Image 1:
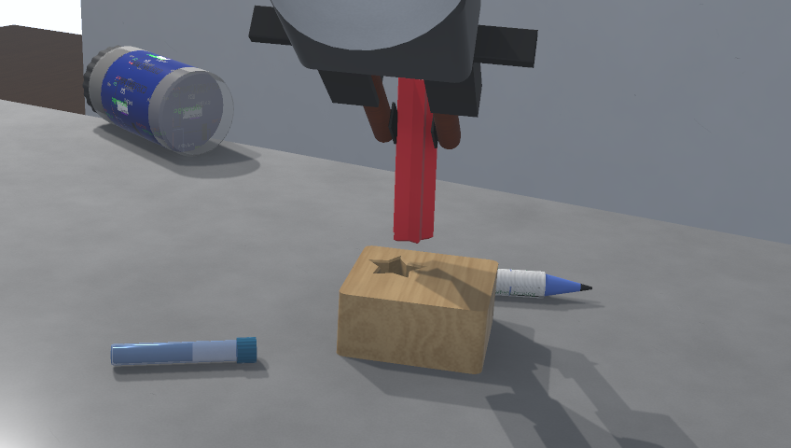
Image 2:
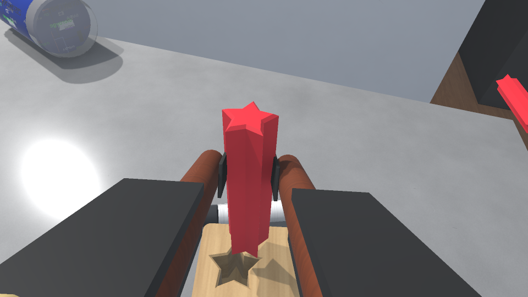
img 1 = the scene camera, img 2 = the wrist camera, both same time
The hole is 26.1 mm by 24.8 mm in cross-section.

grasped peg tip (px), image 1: (411, 238)
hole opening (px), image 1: (395, 266)
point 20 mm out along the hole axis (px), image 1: (398, 228)
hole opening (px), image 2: (235, 265)
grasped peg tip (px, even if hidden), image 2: (247, 242)
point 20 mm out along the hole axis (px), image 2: (235, 246)
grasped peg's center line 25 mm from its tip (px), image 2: (247, 213)
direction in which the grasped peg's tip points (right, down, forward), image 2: [-0.04, 0.74, 0.67]
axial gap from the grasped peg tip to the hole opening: 13.3 mm
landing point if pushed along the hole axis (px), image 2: (246, 254)
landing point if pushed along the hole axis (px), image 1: (409, 263)

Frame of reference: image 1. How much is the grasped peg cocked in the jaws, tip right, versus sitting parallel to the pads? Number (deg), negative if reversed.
2.1

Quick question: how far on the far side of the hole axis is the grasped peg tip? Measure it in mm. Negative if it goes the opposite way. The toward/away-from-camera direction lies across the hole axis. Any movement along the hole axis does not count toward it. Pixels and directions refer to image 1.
5.5

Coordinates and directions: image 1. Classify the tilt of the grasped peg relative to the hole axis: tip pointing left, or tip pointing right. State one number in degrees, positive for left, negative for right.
-1.7

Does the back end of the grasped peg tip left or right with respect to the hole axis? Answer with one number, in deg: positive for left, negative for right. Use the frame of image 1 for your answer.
1.7

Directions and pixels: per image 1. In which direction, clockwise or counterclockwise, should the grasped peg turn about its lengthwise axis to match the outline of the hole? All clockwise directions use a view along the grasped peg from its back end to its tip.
counterclockwise

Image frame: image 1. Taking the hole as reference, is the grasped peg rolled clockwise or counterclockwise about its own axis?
clockwise

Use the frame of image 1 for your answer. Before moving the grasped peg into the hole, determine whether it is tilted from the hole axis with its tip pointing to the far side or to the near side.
near side

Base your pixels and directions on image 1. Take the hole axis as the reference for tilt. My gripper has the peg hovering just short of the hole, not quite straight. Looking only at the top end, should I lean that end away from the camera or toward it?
Toward the camera.

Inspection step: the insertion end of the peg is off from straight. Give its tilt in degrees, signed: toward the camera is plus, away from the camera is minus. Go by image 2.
2.7°

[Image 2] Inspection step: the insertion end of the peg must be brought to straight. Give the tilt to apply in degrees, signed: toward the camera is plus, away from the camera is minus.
-2.7°
